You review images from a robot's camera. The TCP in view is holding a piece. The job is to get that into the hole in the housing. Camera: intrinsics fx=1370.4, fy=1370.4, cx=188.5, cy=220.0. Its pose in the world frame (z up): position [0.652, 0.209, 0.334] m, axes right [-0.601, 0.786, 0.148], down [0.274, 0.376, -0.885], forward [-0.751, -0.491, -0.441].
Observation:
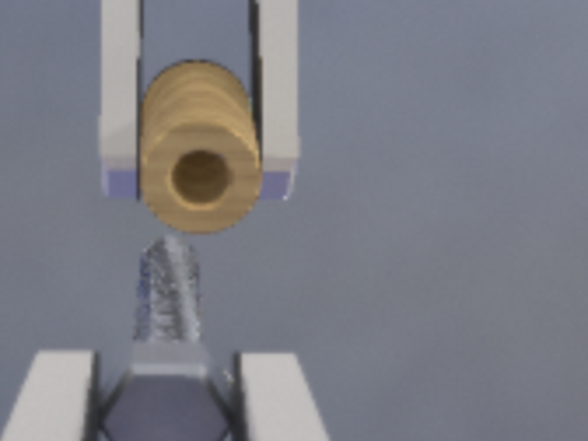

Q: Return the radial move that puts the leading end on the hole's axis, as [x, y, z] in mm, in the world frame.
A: [-2.9, 3.6, 1.6]
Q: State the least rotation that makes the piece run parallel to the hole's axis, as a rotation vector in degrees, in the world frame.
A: [-3, 4, 2]
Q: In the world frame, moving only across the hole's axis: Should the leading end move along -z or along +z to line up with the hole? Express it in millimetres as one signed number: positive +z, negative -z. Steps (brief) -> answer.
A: Move right ≈ 4.9 mm, along [-0.61, 0.77, 0.18]
Move to the far side ≈ -0.7 mm, along [-0.08, 0.17, -0.98]
z: 4.9 × 0.18 + -0.7 × -0.98 = 1.6 mm
So: 1.6
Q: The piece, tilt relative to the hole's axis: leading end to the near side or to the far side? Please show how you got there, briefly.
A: Leading end at (169, 263)
30 mm back along its center line: (167, 356)
If it were straight, that would be at (171, 379)
The difference has a component of 22.6 px to the near side
At about 7.76 px/mm, that's 22.6 / 7.76 = 2.9 mm
Its back end leans asin(2.9 / 30) = 6° that way, so its leading end points to the far side
So: Far side
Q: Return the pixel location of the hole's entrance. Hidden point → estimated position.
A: (200, 179)
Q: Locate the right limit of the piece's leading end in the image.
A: (198, 261)
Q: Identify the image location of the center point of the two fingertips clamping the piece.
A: (166, 403)
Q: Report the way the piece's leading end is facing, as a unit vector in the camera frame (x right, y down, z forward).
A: [0.00, -0.32, 0.95]
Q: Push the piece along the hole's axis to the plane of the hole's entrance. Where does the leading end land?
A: (168, 185)
